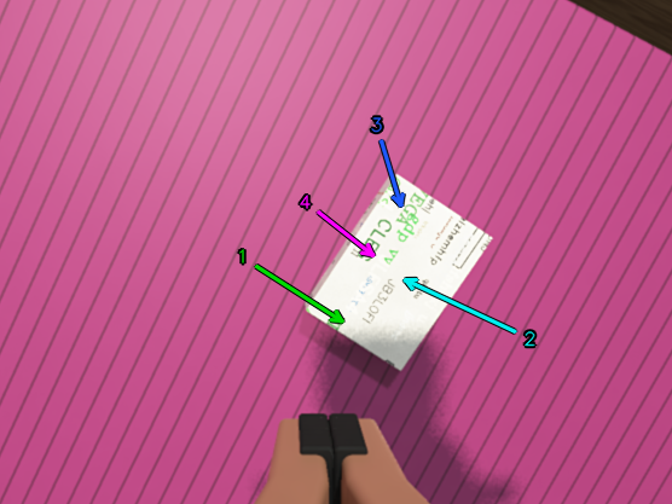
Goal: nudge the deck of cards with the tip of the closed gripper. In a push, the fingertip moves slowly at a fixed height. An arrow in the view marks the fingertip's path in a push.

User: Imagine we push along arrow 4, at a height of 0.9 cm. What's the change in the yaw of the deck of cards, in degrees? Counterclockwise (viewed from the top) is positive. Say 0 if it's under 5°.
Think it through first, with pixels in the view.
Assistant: The push goes from (318, 212) to (372, 254).
In the view, it goes mostly right.
The center of mass is at (395, 271).
The push's line passes through the center of mass.
Pushing right, through the center of mass, slides it with almost no turn.
Answer: 0
